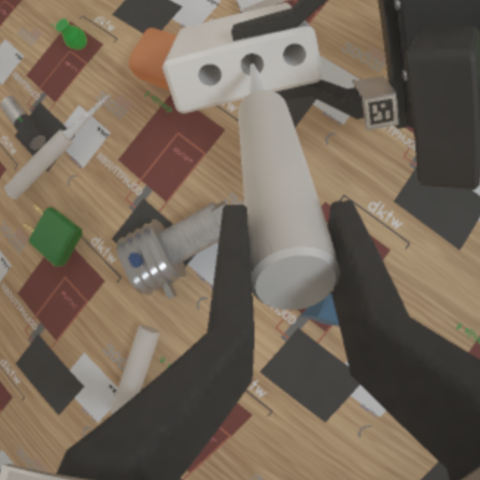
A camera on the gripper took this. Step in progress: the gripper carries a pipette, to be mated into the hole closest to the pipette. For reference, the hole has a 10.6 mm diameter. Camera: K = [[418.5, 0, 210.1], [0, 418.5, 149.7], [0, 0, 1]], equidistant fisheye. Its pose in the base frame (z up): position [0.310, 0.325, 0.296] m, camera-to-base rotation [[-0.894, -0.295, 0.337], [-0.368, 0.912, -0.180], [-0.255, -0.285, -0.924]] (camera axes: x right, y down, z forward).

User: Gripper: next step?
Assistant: It's lined up and straight, so push it straight in.
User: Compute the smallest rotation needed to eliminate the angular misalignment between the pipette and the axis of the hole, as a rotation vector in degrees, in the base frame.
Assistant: [0, 0, 0]
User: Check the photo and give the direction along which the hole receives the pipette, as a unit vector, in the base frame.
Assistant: [0.41, -0.60, -0.68]
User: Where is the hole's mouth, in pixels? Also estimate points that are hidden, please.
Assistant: [252, 64]
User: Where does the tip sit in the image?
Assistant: [252, 65]
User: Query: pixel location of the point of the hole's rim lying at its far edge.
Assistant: [254, 75]
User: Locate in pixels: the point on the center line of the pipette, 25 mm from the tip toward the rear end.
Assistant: [256, 84]
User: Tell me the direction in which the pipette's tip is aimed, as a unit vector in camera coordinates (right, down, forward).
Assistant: [0.03, -0.48, 0.88]
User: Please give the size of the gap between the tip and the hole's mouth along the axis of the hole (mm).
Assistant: 0.2
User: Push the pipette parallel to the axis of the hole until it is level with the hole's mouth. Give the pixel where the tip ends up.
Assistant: [252, 65]
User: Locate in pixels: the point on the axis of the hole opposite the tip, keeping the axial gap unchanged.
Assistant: [252, 64]
